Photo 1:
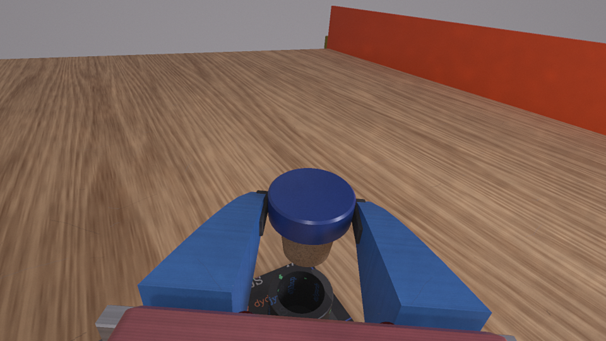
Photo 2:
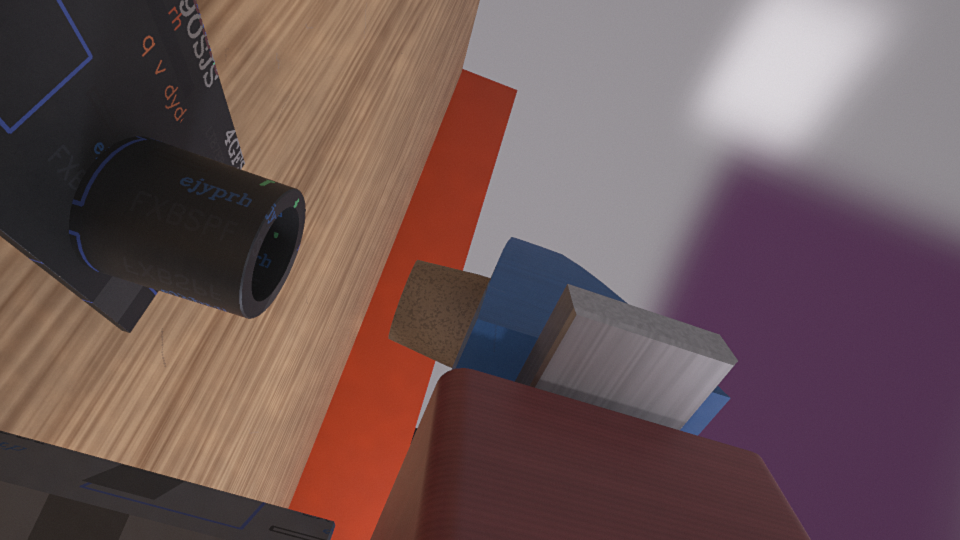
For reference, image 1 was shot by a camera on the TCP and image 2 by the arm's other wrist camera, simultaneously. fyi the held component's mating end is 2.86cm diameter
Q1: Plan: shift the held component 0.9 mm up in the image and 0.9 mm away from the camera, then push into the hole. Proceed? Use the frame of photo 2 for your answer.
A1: Not yet. Swing the held component's back end 2.4° away from the camera, pivoting on its leading end. Then make that move, and guide it straight in.
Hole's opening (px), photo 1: (300,290)
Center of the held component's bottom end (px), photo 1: (306,247)
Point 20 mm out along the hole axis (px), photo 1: (303,268)
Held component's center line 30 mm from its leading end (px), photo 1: (310,204)
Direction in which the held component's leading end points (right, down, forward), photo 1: [-0.06, 0.82, 0.57]
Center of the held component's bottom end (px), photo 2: (403,299)
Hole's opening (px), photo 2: (277,254)
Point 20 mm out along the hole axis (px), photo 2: (344,276)
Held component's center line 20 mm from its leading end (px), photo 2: (467,321)
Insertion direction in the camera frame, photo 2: [-0.94, -0.32, -0.10]
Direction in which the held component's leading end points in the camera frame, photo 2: [-0.94, -0.34, -0.06]
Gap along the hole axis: 38.4 mm
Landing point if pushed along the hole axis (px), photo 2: (275,256)
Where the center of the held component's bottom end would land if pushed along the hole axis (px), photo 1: (301,292)
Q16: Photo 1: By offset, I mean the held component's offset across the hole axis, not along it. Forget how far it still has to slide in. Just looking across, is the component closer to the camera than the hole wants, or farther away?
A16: closer
